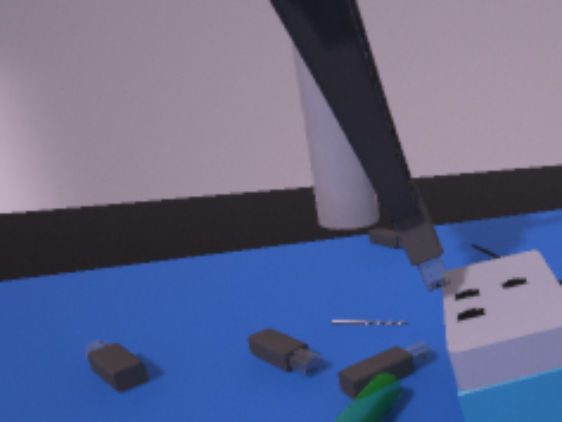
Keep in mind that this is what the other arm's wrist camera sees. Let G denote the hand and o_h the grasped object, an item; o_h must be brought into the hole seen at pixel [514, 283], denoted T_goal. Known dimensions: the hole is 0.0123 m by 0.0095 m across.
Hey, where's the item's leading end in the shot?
[439, 286]

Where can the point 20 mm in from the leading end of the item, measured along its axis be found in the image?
[424, 249]

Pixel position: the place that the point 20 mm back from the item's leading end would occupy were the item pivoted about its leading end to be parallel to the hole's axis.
[429, 248]

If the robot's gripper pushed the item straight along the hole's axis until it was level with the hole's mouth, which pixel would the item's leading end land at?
[443, 299]

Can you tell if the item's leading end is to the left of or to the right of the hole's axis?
left

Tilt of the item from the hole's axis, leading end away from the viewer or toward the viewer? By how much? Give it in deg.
8.6° toward

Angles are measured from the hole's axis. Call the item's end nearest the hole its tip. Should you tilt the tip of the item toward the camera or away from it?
away

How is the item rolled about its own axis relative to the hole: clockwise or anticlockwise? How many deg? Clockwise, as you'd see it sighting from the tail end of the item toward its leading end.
Hard to tell from this view: probably between 36.0° clockwise and 12.0° anticlockwise. I'd look again from closer, or from another side.

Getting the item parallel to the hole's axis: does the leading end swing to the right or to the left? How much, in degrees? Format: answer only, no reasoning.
8.0° left

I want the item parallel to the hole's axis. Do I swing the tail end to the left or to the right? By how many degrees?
8.0° right
